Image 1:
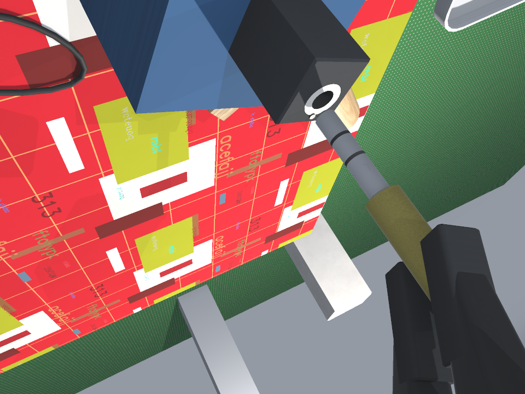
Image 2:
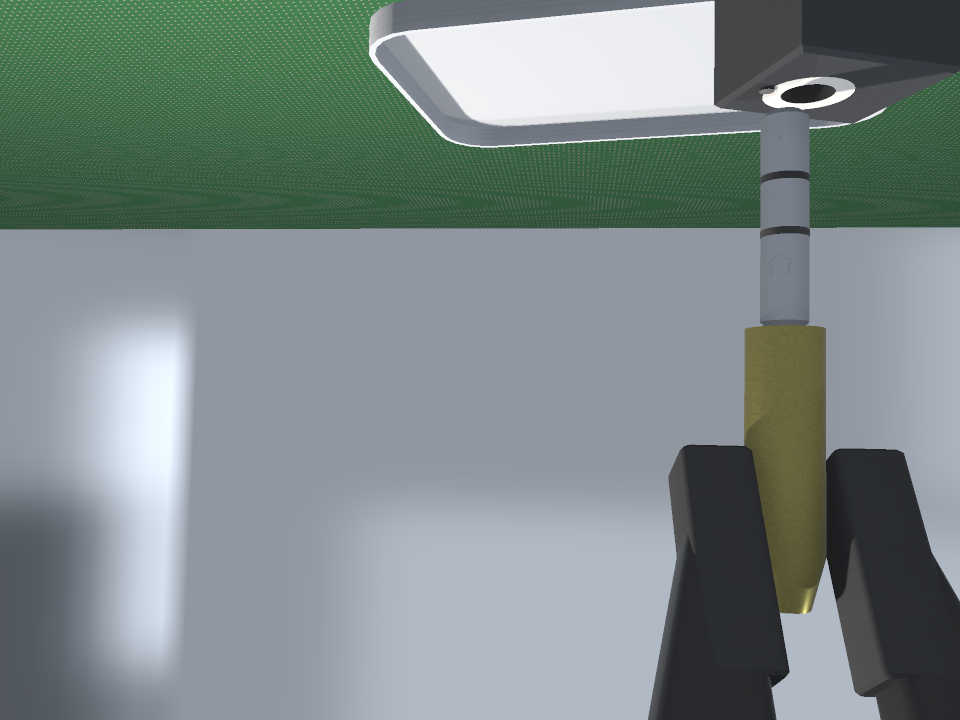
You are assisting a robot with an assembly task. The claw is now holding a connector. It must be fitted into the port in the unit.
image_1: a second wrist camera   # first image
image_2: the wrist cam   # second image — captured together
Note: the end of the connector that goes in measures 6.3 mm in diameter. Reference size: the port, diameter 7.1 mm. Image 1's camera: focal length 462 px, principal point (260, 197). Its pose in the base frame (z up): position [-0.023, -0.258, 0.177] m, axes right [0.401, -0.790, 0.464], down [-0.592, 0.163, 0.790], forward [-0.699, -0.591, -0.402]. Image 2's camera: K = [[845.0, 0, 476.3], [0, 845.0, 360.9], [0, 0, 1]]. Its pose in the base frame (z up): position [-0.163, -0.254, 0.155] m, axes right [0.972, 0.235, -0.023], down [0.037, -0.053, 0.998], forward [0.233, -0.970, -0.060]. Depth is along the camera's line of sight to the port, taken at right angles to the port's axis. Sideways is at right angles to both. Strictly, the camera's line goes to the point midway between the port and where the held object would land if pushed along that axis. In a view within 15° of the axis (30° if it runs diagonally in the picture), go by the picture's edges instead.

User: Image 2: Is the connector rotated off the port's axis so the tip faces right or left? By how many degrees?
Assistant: 0 degrees
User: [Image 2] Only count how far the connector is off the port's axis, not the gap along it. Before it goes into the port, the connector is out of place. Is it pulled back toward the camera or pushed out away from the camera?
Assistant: Pulled back
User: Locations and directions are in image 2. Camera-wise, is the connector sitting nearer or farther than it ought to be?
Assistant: nearer
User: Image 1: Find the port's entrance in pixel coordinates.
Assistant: (322, 99)
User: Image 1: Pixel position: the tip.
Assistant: (323, 115)
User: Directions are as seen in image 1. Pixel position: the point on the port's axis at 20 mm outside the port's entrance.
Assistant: (361, 152)
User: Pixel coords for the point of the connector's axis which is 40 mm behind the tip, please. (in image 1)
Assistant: (404, 228)
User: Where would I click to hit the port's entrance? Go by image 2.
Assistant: (807, 93)
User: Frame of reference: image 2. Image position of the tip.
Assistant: (784, 112)
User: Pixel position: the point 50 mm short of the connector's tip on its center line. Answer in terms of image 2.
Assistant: (784, 477)
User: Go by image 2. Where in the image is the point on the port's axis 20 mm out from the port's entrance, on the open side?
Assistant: (808, 236)
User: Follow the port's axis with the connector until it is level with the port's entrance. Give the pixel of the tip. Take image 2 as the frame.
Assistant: (784, 92)
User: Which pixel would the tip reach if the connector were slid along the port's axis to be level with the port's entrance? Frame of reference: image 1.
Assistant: (318, 108)
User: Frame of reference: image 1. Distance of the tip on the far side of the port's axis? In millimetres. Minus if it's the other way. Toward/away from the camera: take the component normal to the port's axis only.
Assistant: 2
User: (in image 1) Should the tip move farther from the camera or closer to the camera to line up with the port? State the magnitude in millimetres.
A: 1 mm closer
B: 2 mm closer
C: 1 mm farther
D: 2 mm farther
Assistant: B
